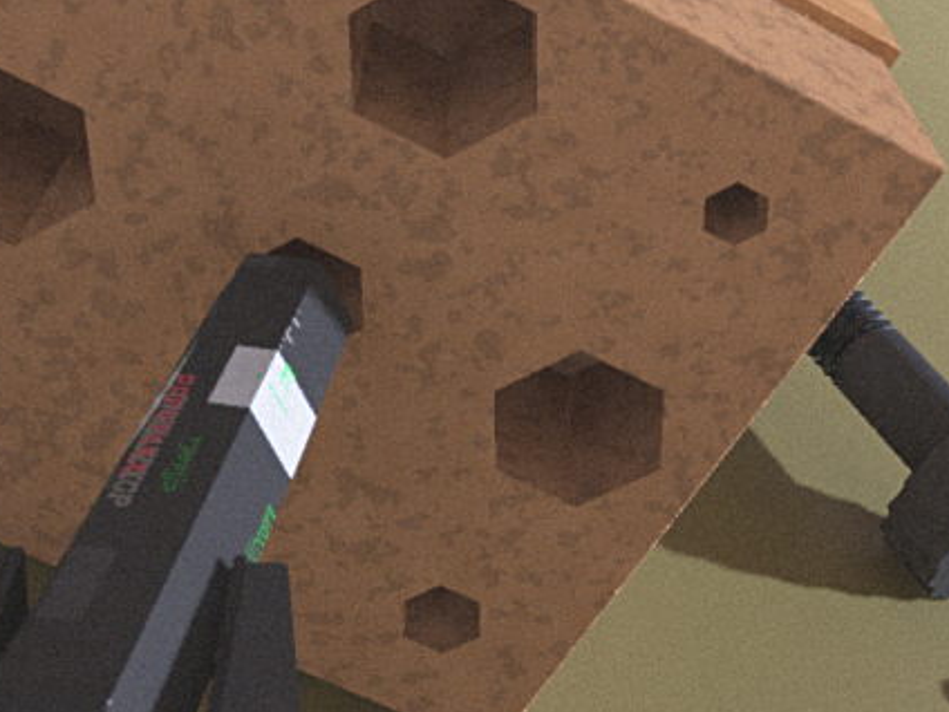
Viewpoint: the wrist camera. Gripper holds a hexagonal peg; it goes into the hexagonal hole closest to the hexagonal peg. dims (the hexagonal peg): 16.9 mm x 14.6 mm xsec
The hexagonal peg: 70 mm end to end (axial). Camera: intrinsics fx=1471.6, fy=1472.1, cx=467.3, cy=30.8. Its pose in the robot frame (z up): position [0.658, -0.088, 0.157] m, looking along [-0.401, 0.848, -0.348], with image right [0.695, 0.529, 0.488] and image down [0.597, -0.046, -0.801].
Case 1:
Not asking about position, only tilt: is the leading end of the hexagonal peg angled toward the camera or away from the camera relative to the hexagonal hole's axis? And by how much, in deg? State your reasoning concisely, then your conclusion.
Leading end at (285, 309)
50 mm back along its center line: (140, 599)
If it were straight, that would be at (208, 637)
The difference has a component of 20.4 px toward the camera
At about 8.88 px/mm, that's 20.4 / 8.88 = 2.3 mm
Its tail end leans asin(2.3 / 50) = 3° that way, so its leading end points away from the camera
Answer: Away, 3 deg
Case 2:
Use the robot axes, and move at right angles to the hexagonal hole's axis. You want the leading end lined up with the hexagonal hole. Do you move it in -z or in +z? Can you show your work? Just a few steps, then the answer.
Move right ≈ 1.6 mm, along [0.78, 0.57, 0.27]
Move away from the camera ≈ 4.1 mm, along [0.22, 0.16, -0.96]
z: 1.6 × 0.27 + 4.1 × -0.96 = -3.5 mm
Answer: -z
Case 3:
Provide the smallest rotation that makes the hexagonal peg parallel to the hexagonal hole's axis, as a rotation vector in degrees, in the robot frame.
[0, 0, 8]
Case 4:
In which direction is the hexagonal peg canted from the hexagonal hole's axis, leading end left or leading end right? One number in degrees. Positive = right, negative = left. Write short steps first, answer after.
Leading end at (285, 309)
50 mm back along its center line: (140, 599)
If it were straight, that would be at (208, 637)
The difference has a component of 74.9 px left
At about 11.78 px/mm, that's 74.9 / 11.78 = 6.4 mm
Its tail end leans asin(6.4 / 50) = 7° that way, so its leading end points right
Answer: 7
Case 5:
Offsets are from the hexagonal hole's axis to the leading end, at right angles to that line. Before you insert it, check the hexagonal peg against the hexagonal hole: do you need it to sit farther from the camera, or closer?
Farther
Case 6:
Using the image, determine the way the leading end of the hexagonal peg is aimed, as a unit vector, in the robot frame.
[-0.48, 0.88, -0.01]
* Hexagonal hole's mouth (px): (300, 298)
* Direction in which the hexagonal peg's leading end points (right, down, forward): [0.13, -0.32, 0.94]
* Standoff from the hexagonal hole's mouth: 8.8 mm
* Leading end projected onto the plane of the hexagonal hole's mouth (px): (294, 268)
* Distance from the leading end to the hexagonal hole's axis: 4.4 mm
